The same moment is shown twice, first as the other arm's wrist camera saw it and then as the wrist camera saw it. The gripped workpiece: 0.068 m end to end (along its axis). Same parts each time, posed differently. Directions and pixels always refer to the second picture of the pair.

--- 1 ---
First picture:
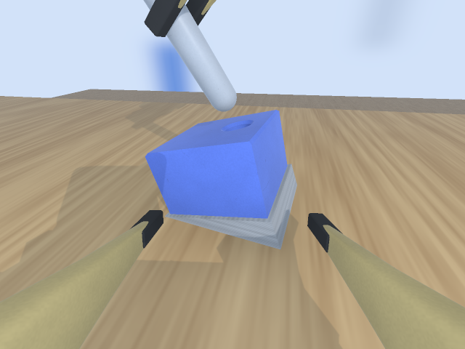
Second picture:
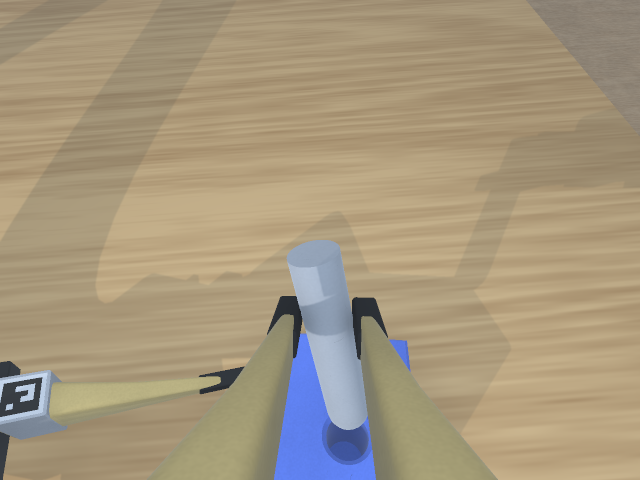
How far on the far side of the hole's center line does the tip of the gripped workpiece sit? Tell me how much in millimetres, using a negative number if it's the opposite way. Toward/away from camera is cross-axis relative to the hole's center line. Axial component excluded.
2
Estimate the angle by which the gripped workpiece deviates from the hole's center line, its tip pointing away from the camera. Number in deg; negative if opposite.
-13
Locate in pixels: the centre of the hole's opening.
[347, 435]

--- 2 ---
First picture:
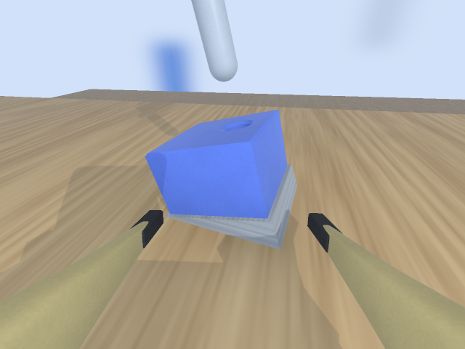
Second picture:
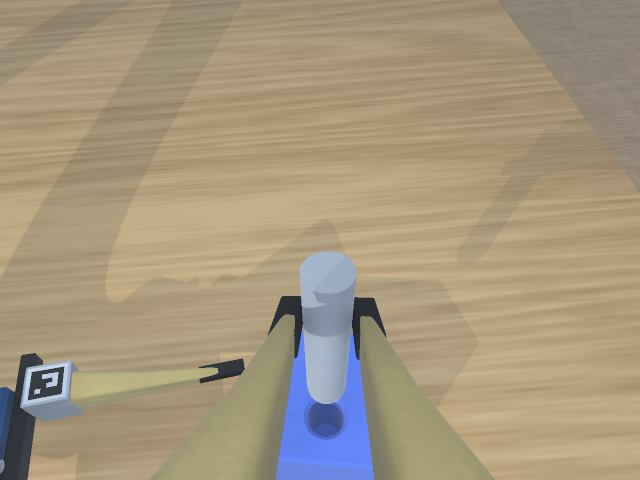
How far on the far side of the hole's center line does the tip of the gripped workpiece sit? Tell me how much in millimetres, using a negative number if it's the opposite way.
0
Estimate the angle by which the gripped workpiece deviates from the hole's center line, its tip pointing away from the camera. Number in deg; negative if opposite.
0
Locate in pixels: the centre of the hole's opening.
[325, 415]

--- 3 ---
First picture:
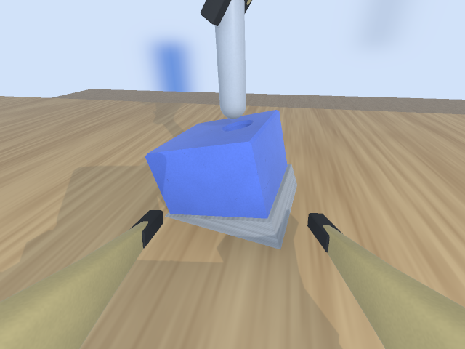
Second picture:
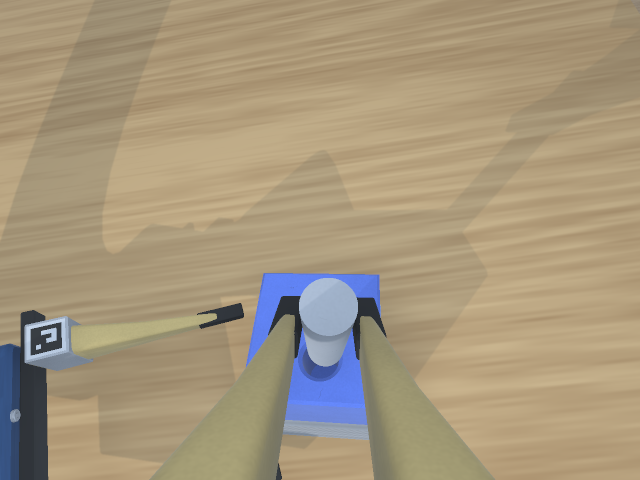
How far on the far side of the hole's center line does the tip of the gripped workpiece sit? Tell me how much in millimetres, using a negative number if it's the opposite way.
1
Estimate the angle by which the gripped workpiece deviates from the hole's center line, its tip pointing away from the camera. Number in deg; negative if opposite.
11
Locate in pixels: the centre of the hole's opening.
[320, 358]

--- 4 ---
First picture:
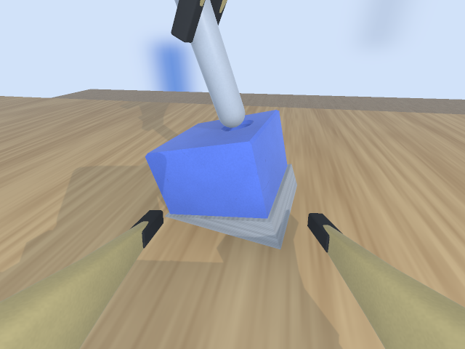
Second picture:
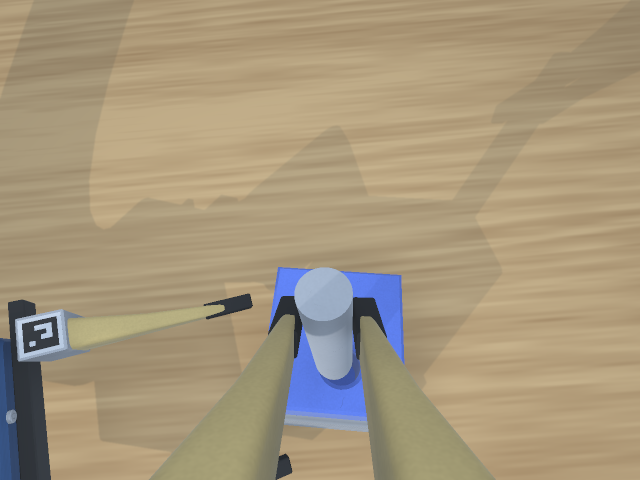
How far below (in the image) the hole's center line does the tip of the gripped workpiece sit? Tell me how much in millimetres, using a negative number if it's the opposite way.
0
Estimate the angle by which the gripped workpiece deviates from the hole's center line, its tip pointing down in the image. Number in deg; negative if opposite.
5
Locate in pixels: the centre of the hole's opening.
[341, 364]
